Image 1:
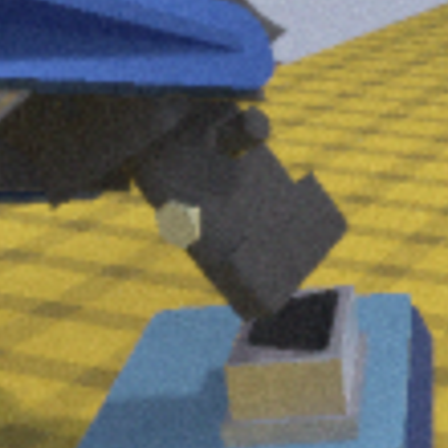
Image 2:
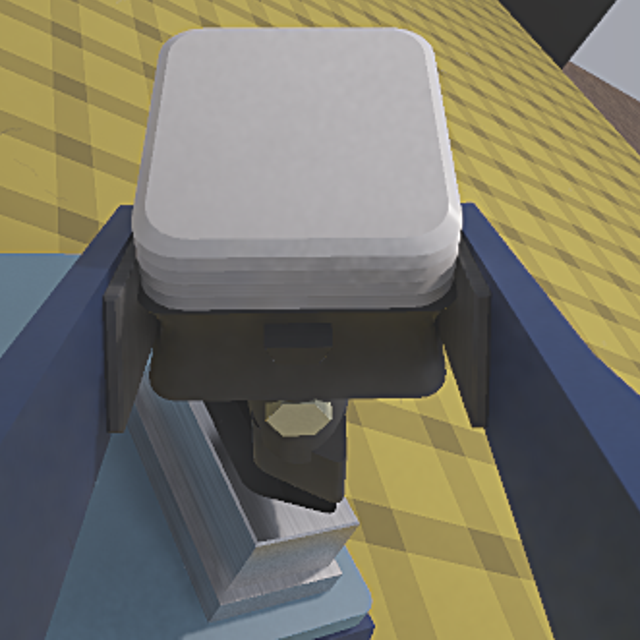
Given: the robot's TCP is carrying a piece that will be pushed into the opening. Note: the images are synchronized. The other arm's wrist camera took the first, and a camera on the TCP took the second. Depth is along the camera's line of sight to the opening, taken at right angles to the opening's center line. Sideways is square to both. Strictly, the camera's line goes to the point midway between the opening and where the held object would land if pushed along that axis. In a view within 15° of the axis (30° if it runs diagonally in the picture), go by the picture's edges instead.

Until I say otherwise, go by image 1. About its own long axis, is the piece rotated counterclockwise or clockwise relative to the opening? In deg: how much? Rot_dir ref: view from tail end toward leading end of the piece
clockwise, 27°
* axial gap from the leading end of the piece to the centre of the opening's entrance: 10.2 mm
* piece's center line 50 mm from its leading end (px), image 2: x=297, y=220
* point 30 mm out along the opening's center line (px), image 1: x=276, y=180
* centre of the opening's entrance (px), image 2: x=257, y=428
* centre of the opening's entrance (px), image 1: x=293, y=321
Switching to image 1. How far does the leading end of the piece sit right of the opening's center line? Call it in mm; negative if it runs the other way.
0.5
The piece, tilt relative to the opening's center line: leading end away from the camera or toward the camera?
toward
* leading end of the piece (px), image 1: x=291, y=281
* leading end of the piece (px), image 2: x=298, y=410
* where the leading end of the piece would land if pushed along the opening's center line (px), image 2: x=273, y=448
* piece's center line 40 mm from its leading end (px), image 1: x=169, y=118
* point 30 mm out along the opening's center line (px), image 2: x=332, y=312
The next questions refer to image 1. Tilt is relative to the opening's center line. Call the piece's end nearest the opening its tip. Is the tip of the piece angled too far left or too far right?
Too far right
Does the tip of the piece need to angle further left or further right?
Further left
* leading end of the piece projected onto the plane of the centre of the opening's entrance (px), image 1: x=296, y=329
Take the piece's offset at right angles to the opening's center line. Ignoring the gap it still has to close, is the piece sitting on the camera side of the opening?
Yes
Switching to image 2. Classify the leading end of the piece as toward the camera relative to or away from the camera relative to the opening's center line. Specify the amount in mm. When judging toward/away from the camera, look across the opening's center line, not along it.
toward, 1.8 mm
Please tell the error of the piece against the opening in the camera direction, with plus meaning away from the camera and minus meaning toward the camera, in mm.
-1.8 mm
